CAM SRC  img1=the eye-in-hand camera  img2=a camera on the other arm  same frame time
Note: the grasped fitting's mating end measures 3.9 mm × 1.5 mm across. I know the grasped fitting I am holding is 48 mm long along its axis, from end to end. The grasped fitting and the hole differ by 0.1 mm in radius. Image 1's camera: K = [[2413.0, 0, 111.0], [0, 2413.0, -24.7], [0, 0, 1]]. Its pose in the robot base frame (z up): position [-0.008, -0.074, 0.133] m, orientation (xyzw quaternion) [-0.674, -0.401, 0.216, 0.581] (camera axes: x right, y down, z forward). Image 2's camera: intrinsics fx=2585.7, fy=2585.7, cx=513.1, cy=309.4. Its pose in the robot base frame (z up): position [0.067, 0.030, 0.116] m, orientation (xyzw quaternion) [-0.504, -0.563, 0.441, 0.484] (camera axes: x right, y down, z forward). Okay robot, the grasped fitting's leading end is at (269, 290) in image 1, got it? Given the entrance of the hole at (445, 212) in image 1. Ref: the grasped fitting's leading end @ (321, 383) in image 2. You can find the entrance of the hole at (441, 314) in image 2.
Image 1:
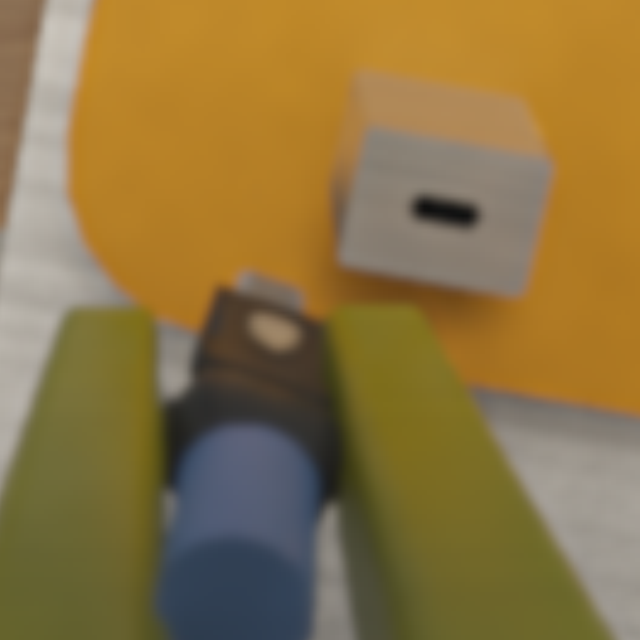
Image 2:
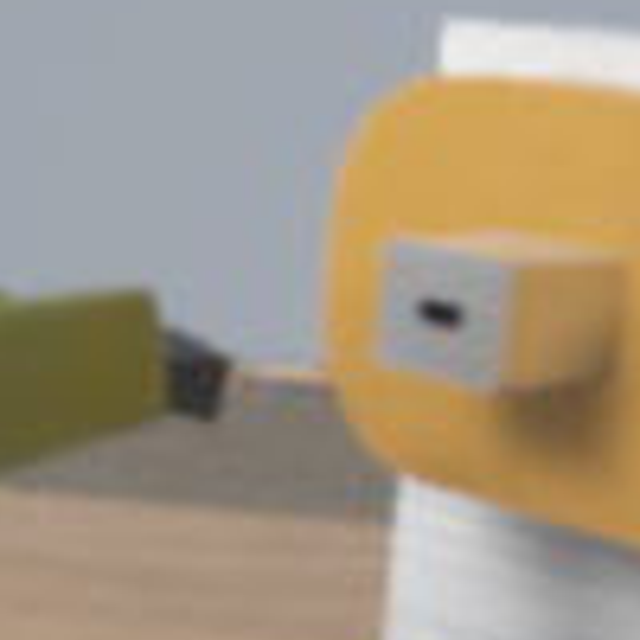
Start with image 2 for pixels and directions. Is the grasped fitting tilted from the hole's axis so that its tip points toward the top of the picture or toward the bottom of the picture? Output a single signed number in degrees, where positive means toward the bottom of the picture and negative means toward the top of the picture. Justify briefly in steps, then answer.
Tip at (321, 383)
10 mm back along its center line: (206, 375)
If it were straight, that would be at (211, 393)
The difference has a component of 18.6 px toward the top of the picture
At about 15.79 px/mm, that's 18.6 / 15.79 = 1.2 mm
Its rear end leans asin(1.2 / 10) = 7° that way, so its tip points toward the bottom of the picture
So: +7

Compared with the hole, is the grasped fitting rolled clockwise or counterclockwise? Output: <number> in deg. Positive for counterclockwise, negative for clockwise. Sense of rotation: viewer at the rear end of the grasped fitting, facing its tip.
-8

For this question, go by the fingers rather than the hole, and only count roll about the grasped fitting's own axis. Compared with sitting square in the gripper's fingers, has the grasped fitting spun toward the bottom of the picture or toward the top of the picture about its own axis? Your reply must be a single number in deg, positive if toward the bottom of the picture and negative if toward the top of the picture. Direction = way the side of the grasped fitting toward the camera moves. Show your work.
Across its tip, its midline runs from (318, 393) to (324, 372)
Square in the fingers, that would run from (321, 394) to (322, 371)
So it's rolled about 19° toward the bottom of the picture
So: +19

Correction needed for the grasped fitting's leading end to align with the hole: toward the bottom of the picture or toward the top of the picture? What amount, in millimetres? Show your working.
Tip at (321, 383), hole at (441, 314)
Gap along the axis ≈ 1.0 mm
Pushed straight in, it lands at (332, 381)
Its miss has a component of 58.9 px toward the bottom of the picture
Scale that way ≈ 15.32 px/mm
Offset = 58.9 / 15.32 = 3.8 mm
So: up, 3.8 mm

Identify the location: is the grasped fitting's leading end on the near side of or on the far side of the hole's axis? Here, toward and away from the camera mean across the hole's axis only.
far side

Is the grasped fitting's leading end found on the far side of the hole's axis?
yes
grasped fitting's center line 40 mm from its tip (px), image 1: (243, 532)
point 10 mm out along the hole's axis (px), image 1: (463, 273)
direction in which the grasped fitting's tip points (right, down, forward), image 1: [0.09, -0.11, 0.99]
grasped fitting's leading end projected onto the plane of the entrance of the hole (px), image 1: (269, 284)

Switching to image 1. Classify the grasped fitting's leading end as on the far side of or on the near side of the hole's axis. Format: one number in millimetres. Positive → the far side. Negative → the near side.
+2.6

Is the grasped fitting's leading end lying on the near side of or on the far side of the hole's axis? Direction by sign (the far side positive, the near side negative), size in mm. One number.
+2.6

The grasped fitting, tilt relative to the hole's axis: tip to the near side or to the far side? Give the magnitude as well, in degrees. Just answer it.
far side, 7 degrees

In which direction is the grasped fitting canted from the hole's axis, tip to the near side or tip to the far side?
far side
